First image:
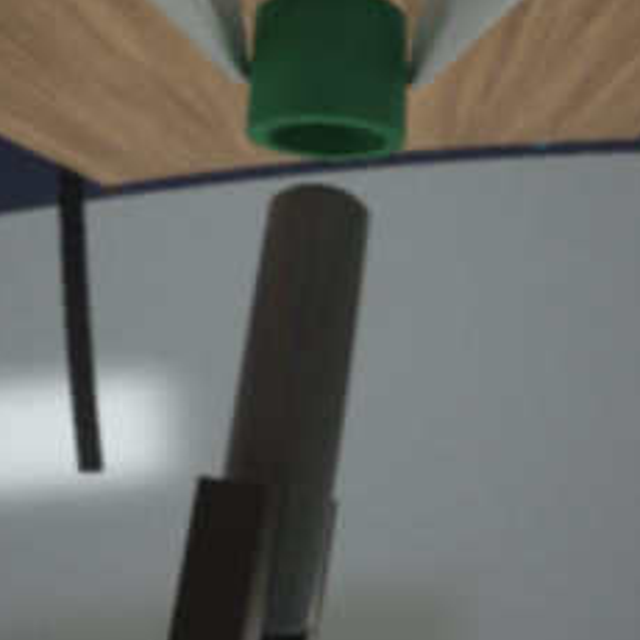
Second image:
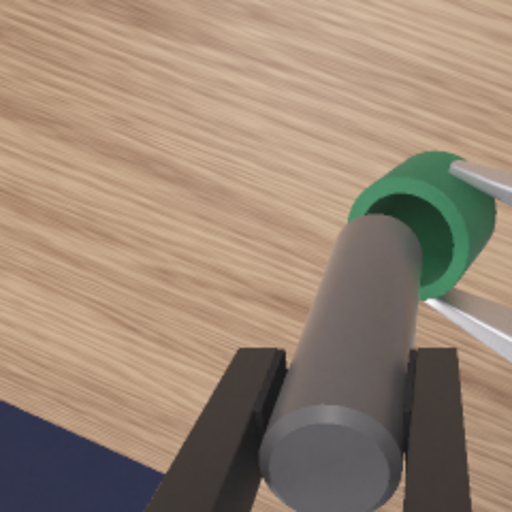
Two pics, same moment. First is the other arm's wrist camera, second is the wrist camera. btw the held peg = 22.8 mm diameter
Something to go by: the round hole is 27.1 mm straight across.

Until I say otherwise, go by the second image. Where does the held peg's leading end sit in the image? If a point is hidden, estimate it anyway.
(378, 253)
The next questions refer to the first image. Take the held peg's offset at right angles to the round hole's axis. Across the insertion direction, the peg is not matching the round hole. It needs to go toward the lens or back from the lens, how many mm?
Toward the lens, 3 mm.
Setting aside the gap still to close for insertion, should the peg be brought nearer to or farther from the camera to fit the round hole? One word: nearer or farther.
nearer
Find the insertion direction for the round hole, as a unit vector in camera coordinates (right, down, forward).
[0.06, -1.00, 0.01]
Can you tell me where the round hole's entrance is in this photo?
(325, 140)
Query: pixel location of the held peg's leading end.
(321, 203)
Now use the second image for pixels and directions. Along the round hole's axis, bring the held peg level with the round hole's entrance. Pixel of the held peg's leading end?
(397, 236)
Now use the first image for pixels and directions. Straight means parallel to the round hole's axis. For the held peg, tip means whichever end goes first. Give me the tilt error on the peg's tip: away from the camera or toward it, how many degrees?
Away from the camera, 16°
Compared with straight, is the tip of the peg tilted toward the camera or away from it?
The tip is tilted 16° away from the camera.
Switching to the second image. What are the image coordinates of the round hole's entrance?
(406, 241)
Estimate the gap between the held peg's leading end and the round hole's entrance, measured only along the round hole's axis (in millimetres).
14
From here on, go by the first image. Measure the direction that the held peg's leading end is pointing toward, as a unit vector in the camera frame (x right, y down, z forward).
[0.16, -0.95, 0.28]
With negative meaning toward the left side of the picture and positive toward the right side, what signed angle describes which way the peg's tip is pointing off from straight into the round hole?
+5°
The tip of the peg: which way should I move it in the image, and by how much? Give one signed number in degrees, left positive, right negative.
5°
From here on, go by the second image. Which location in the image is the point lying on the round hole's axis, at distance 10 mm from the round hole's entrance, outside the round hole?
(393, 254)
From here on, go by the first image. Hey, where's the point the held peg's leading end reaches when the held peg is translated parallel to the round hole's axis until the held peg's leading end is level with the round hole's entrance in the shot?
(323, 143)
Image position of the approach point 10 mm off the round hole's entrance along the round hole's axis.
(323, 184)
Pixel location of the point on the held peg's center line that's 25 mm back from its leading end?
(305, 309)
